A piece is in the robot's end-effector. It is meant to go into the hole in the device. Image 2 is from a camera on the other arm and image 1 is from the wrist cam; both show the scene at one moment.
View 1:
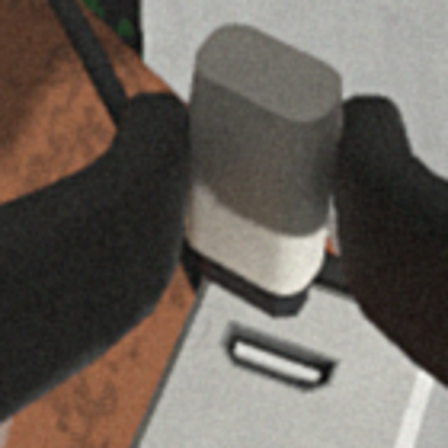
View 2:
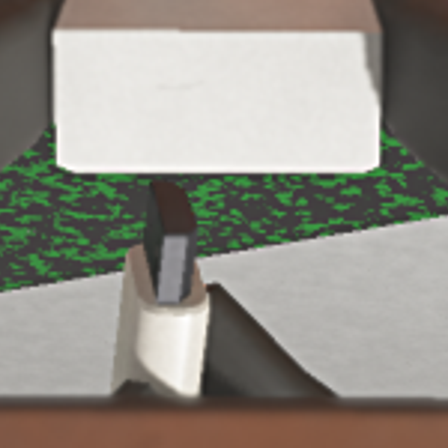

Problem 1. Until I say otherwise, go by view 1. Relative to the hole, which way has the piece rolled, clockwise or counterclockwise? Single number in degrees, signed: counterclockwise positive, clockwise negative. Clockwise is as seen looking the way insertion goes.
-11
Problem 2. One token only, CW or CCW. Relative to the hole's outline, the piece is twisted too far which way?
CW
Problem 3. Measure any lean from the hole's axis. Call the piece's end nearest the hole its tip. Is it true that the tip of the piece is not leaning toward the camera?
No
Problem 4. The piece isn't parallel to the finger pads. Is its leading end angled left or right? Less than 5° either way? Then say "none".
none
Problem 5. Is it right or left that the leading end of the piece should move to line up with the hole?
Right
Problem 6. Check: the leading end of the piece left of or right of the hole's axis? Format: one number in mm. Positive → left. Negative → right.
+3.5
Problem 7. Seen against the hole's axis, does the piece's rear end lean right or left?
Right
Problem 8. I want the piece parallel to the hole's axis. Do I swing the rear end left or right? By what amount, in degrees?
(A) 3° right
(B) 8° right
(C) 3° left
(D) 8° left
C
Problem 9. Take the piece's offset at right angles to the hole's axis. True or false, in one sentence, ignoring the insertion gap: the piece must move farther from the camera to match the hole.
False, it must not move farther from the camera.
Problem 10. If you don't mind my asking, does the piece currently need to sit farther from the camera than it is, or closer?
closer
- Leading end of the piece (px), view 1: (249, 286)
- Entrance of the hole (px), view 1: (276, 359)
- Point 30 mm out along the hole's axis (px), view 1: (279, 246)
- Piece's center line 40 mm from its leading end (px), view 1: (268, 71)
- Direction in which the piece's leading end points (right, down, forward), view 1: [-0.04, 0.74, 0.67]
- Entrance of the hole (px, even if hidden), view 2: (182, 104)
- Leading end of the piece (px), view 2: (174, 206)
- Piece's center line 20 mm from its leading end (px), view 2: (157, 355)
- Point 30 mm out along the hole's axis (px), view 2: (183, 337)
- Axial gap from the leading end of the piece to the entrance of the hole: 15.1 mm
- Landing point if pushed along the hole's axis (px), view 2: (174, 90)
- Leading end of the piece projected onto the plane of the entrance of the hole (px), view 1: (249, 340)
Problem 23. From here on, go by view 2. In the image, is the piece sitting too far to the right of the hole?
No
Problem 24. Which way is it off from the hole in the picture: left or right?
Left
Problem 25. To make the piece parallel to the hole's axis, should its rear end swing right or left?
Right
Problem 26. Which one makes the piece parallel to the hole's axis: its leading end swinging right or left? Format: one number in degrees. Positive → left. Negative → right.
+7
